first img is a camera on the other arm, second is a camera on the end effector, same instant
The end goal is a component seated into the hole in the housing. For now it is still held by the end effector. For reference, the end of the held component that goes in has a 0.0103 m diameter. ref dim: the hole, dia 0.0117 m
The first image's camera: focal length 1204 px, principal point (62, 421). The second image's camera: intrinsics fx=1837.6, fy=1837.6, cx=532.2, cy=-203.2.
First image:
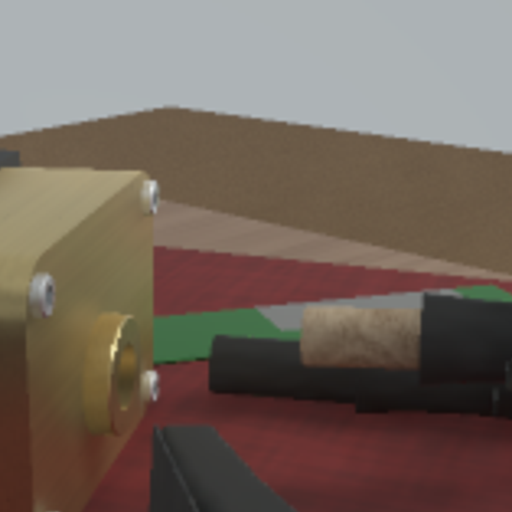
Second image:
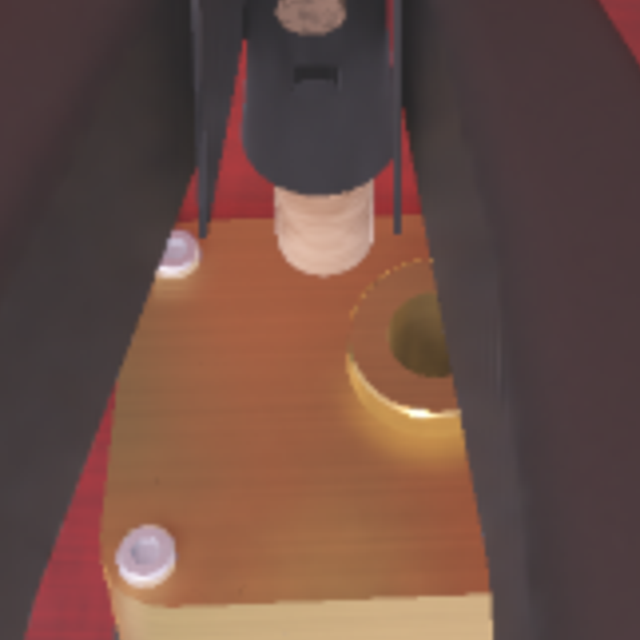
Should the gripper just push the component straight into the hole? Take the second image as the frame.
No. Tilt the component's back end 3° further from the camera, pivoting on its tip. Move the component 12.4 mm to the right and 5.5 mm further from the camera. Then guide it straight in.
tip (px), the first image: (304, 336)
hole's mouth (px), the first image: (126, 376)
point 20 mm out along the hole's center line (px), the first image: (239, 386)
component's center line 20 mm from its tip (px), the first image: (422, 339)
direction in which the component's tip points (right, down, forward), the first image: [-0.95, -0.05, 0.32]
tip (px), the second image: (326, 234)
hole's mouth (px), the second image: (436, 333)
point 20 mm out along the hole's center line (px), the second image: (439, 237)
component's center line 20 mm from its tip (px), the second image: (321, 126)
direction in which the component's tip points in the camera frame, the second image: [-0.06, 0.71, 0.71]
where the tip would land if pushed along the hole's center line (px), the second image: (332, 378)
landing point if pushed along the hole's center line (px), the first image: (144, 324)

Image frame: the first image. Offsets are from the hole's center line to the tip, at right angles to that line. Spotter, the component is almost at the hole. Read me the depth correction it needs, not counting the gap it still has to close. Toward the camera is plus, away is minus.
+9.7 mm

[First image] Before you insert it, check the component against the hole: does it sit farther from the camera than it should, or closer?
Farther
